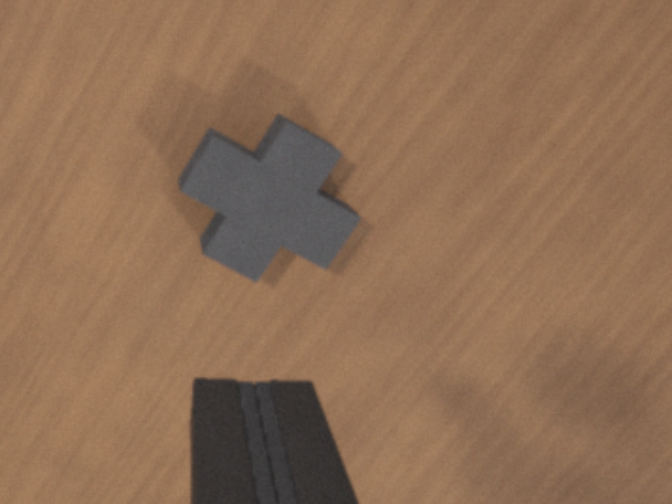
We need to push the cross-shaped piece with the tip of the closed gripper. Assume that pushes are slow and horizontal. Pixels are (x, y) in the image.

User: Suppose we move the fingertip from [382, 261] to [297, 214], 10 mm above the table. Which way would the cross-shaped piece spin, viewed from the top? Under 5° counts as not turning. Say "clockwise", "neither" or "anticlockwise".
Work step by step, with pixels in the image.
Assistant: In the image, it goes mostly left.
The center of mass is at [267, 198].
The push's line passes through the center of mass.
Pushing left, through the center of mass, slides it with almost no turn.
Answer: neither
